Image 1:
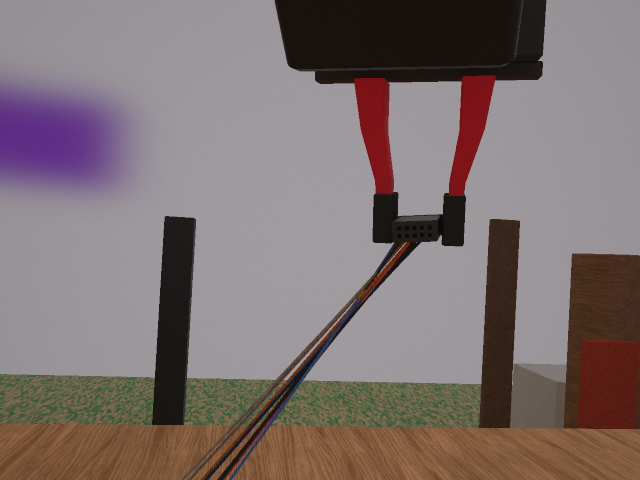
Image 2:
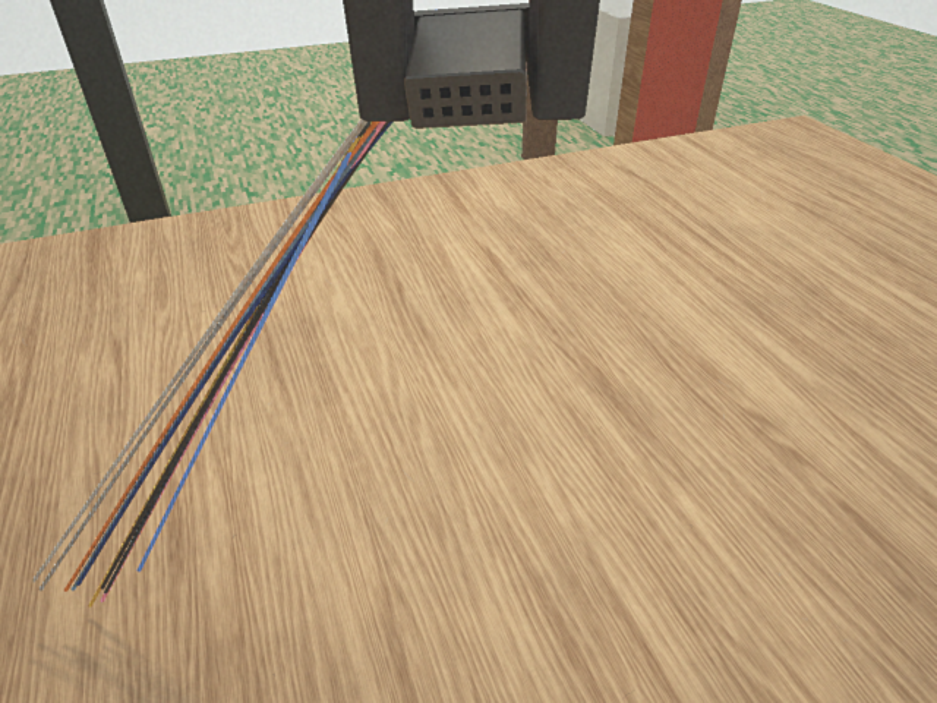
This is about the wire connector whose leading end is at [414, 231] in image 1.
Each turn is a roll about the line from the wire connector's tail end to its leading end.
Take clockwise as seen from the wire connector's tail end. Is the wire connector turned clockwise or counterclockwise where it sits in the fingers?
clockwise
